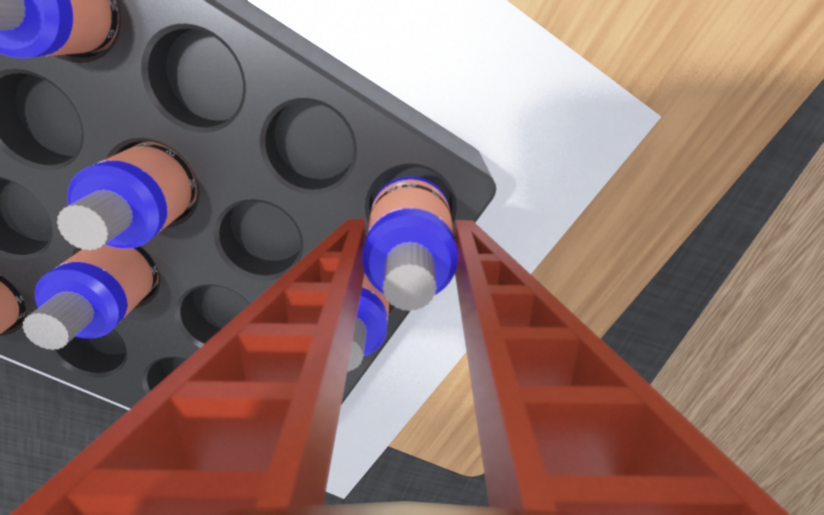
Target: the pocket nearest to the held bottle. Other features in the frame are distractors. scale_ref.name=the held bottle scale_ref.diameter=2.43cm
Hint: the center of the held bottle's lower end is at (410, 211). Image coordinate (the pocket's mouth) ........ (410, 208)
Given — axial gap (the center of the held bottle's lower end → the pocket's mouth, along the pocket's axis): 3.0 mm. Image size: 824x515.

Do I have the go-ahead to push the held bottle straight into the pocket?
Yes. It's lined up and straight, so push it straight in.
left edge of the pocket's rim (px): (368, 208)
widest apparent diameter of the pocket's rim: 84 px
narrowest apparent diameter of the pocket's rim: 79 px
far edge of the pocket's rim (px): (410, 246)
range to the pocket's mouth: 15.7 cm
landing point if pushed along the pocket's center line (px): (410, 208)
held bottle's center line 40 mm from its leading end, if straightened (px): (410, 270)
